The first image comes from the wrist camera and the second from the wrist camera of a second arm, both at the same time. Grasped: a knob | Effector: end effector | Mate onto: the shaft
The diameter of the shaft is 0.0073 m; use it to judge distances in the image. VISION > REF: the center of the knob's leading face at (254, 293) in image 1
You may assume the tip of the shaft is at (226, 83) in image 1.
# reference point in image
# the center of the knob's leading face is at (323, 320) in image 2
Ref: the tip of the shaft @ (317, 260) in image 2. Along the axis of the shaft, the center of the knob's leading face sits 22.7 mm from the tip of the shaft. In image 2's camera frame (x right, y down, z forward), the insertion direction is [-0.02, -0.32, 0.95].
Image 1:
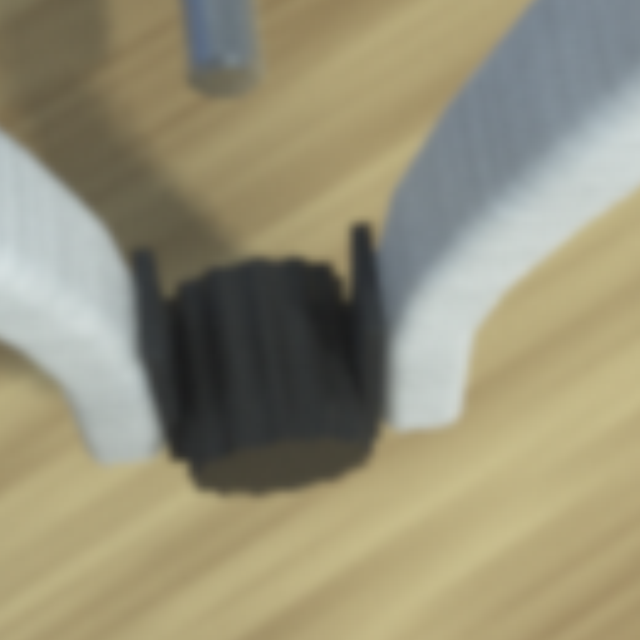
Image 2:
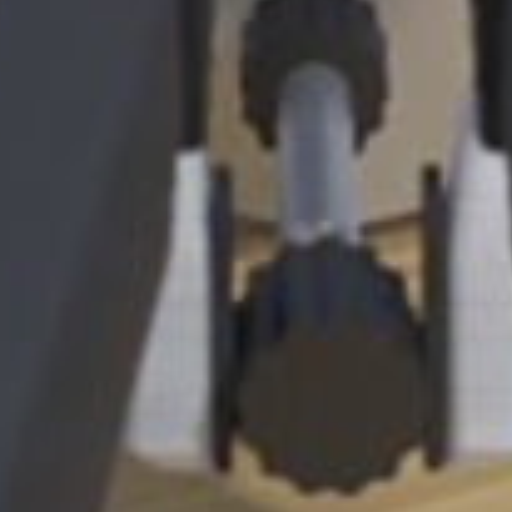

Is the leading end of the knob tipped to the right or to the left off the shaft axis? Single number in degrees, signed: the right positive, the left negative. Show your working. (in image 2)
Leading end at (323, 320)
10 mm back along its center line: (329, 377)
If it were straight, that would be at (324, 377)
The difference has a component of 5.2 px to the right
At about 12.7 px/mm, that's 5.2 / 12.7 = 0.4 mm
Its tail end leans asin(0.4 / 10) = 2° that way, so its leading end points to the left
=> -2

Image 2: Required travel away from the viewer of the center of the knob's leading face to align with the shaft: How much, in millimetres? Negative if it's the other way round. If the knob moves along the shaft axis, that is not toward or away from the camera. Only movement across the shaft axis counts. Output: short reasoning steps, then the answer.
Image 2: leading end at (323, 320), shaft at (317, 260)
Image 1: leading end at (254, 293), shaft at (226, 83)
Let g be the gap along the axis, d the offset away from image 2's camera, and s the offset to the right in image 2
s ≈ 0.4 mm
In image 2 it looks 4.8 mm out along the axis: 0.43 g + 0.9 d = 4.8
In image 1 it looks 17.3 mm out along the axis: 0.88 g + 0.48 d - 0.01 s = 17.3
Solving: g = 22.7 mm, d = -5.5 mm
=> 5.5

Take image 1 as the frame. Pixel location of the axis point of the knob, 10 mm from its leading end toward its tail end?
(271, 405)

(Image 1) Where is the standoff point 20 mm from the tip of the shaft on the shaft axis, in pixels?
(250, 288)

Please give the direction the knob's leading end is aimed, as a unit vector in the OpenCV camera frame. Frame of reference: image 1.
[-0.15, -0.95, 0.26]

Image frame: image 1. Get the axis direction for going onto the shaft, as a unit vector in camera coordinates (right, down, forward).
[-0.11, -0.96, 0.26]

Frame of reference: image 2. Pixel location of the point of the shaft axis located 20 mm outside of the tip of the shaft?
(319, 364)

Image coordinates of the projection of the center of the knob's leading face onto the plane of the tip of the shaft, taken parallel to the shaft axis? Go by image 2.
(320, 205)

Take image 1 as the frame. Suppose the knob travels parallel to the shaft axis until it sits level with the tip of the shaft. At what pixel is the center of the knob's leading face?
(226, 53)

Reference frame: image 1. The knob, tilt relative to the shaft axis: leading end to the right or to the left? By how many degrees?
2° left
